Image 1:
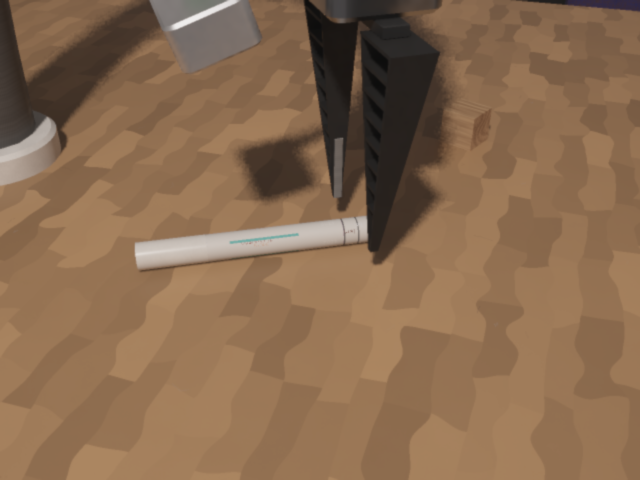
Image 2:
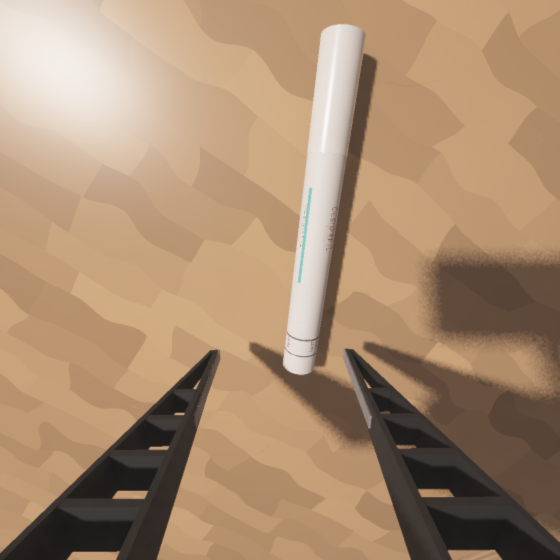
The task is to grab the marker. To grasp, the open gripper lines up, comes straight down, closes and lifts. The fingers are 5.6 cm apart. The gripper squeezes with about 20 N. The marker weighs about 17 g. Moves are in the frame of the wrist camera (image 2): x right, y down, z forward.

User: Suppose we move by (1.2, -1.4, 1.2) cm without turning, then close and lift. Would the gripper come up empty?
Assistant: No
